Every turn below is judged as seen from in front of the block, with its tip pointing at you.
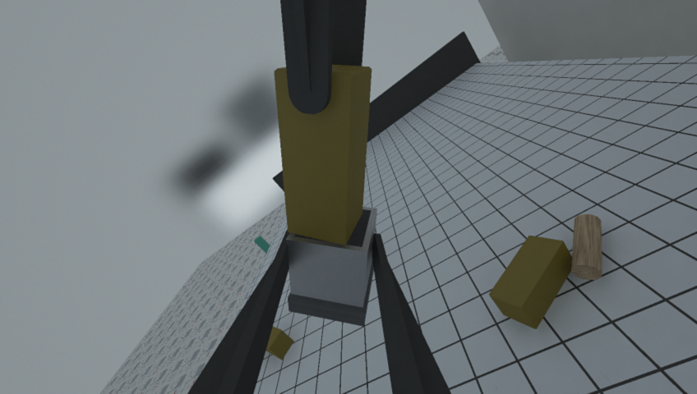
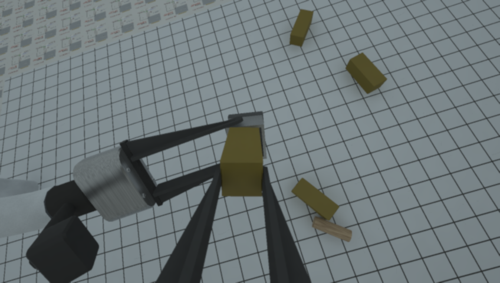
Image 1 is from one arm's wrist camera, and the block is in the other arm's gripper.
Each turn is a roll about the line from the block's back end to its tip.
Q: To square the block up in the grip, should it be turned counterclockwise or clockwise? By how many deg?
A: Counterclockwise, 3°
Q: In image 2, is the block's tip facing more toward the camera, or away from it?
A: Away
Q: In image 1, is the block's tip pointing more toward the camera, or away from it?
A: Away
